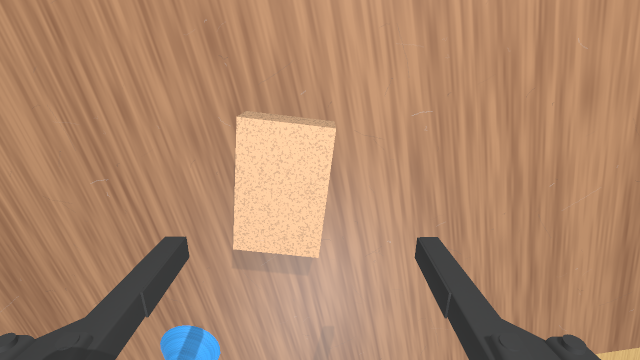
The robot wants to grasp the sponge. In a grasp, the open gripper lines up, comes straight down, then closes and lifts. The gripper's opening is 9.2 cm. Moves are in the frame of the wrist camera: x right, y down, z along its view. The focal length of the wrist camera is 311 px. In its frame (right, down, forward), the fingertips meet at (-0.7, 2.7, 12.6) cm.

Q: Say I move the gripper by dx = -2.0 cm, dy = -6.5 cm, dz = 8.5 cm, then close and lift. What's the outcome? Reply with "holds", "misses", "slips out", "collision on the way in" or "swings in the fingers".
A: holds
